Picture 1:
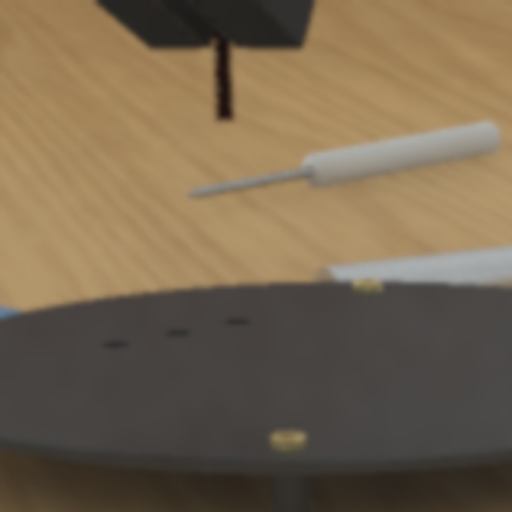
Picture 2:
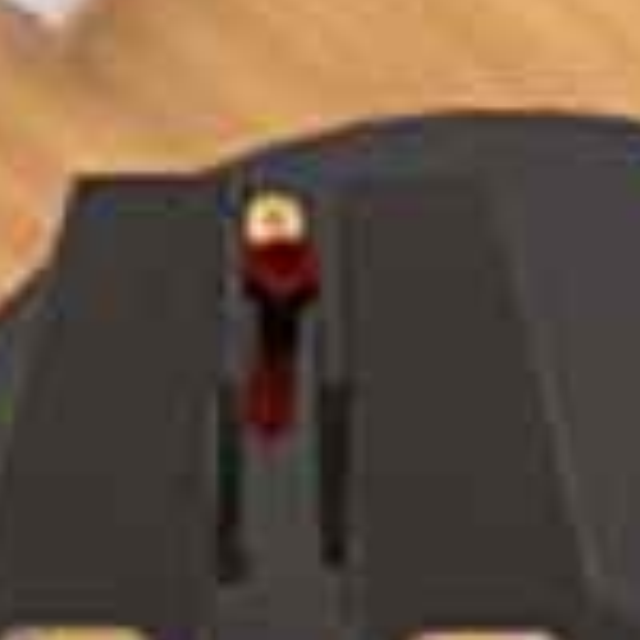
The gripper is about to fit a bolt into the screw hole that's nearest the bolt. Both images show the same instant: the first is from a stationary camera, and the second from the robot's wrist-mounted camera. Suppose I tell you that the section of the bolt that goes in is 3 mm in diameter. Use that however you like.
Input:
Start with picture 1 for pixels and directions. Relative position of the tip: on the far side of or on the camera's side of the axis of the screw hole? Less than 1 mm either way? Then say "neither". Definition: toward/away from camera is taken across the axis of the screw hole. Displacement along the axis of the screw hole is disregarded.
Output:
camera's side
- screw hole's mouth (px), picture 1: (237, 321)
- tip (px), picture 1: (225, 120)
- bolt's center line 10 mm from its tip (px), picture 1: (222, 49)
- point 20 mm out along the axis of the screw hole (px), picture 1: (230, 185)
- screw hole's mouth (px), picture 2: (227, 563)
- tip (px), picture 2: (269, 422)
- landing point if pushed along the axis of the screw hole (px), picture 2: (245, 594)
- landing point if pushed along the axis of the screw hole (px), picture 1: (236, 325)
